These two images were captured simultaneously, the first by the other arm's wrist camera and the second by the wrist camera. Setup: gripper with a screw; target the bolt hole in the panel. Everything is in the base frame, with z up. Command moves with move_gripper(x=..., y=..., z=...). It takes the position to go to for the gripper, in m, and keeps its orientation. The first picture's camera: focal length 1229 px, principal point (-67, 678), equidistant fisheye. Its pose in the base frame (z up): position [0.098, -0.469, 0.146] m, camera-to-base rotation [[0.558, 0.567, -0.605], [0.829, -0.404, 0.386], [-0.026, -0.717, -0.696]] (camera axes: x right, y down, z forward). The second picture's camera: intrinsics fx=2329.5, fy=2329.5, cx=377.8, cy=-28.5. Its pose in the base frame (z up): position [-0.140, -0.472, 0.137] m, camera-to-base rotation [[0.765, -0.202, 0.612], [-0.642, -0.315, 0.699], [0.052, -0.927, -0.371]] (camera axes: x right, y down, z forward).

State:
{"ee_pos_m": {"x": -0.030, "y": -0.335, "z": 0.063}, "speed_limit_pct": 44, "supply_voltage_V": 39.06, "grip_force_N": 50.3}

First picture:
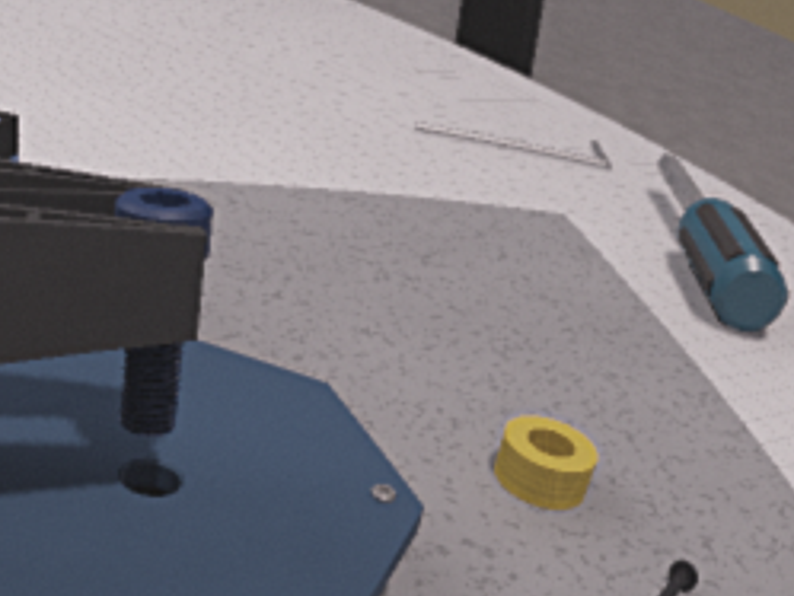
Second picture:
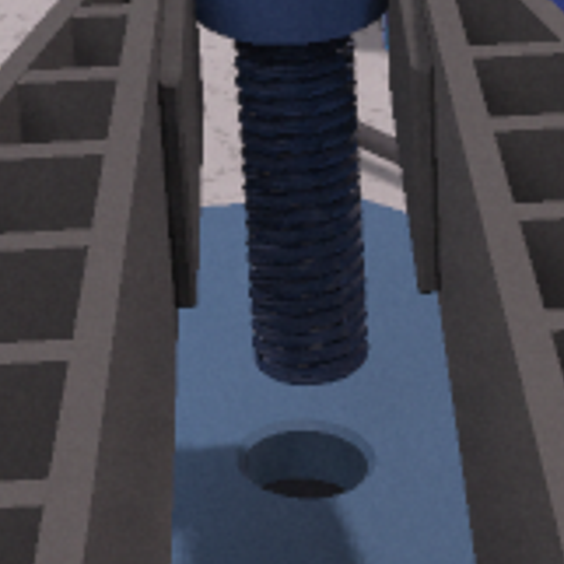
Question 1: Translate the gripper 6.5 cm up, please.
move_gripper(x=-0.030, y=-0.335, z=0.128)
